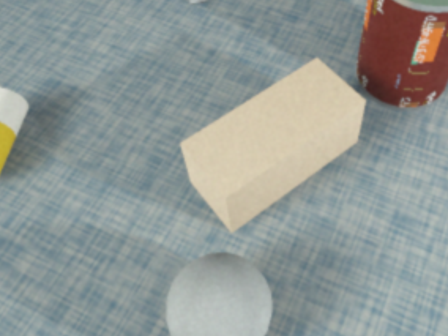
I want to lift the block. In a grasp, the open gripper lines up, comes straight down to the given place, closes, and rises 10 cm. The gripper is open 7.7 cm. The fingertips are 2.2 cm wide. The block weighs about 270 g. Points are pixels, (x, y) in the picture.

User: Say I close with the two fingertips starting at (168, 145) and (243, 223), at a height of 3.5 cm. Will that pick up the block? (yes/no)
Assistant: yes
